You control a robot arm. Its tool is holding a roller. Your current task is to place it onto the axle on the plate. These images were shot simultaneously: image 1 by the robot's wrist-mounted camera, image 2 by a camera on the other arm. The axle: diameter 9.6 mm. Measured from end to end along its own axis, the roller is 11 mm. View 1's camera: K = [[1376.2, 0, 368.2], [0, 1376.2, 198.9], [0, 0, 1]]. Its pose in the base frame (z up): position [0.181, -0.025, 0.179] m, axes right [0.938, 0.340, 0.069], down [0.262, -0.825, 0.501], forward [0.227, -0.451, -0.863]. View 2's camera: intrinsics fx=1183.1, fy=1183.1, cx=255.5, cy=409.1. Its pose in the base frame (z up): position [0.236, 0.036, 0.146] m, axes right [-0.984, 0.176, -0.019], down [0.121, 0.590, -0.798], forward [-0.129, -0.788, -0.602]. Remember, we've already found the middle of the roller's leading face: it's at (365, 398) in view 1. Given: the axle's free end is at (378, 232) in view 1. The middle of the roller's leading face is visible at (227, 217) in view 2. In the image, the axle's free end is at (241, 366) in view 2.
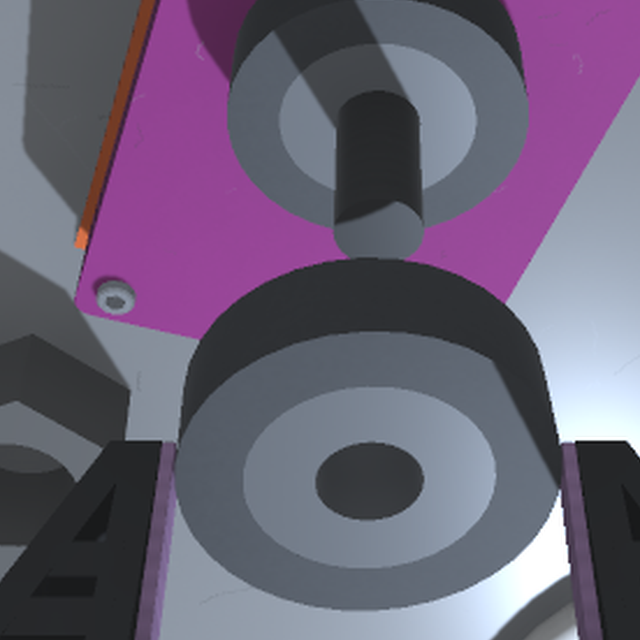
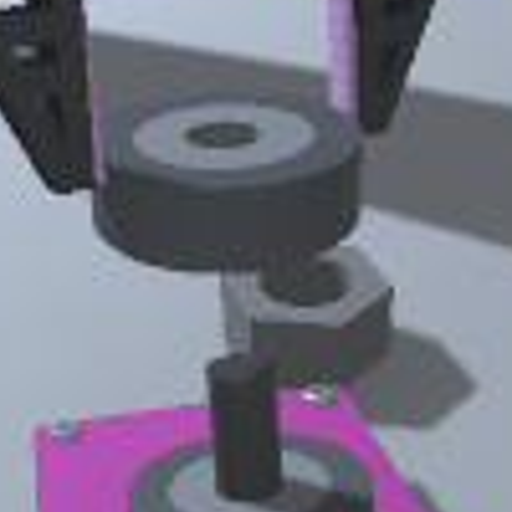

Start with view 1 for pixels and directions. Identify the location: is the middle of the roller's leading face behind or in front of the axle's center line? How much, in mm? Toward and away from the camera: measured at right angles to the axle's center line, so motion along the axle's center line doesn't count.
behind, 4 mm
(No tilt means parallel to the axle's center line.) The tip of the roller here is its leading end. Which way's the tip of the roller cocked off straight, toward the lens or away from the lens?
Away
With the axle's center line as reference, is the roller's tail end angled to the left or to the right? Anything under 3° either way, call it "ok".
ok
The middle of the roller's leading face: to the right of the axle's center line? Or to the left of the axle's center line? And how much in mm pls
left, 1 mm
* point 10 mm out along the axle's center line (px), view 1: (379, 300)
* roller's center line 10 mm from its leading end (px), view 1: (369, 472)
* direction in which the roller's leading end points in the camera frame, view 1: [-0.04, -0.56, 0.83]
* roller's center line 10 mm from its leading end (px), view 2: (224, 144)
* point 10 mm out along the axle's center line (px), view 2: (235, 296)
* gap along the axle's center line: 20 mm
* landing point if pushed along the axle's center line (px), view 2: (237, 356)
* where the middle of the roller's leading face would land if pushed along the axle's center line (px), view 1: (365, 256)
